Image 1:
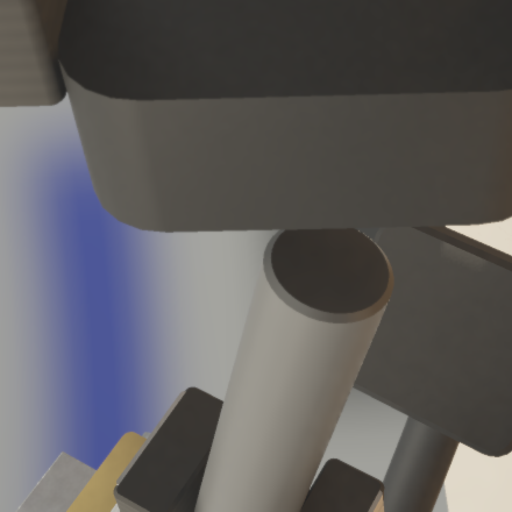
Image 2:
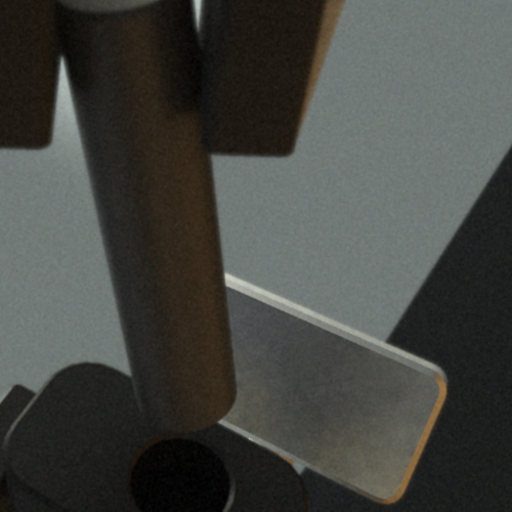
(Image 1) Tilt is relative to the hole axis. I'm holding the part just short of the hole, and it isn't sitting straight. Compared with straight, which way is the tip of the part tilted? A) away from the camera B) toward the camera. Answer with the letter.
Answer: A
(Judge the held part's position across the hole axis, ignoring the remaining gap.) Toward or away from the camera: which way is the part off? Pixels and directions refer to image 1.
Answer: Toward the camera
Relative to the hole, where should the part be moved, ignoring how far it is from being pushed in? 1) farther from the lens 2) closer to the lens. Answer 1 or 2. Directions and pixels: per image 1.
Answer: 1
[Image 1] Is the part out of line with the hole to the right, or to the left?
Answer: left
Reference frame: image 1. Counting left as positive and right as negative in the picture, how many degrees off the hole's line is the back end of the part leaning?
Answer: 13°
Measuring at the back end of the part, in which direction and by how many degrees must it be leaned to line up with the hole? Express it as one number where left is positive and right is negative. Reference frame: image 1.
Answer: -13°
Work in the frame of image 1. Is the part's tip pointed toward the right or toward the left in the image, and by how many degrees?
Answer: Toward the right, 13°
